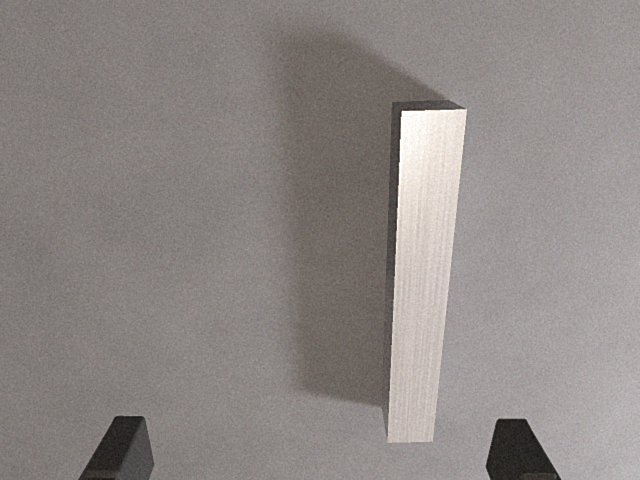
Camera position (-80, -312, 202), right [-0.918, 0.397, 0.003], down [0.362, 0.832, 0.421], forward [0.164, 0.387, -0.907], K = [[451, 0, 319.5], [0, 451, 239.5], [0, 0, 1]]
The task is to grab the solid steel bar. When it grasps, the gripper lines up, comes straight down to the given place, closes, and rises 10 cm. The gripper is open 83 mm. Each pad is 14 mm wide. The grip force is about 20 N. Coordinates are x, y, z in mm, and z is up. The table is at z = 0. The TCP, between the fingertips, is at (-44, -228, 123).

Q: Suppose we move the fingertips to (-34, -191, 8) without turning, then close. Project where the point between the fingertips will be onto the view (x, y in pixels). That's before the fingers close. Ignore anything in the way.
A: (330, 310)

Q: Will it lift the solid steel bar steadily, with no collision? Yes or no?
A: No

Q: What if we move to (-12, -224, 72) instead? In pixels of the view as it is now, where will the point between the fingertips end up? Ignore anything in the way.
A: (243, 358)

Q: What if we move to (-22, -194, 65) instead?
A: (303, 395)

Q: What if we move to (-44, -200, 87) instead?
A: (352, 409)

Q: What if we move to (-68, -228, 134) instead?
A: (426, 454)

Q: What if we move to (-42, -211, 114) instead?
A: (336, 458)

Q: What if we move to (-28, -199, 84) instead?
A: (311, 417)
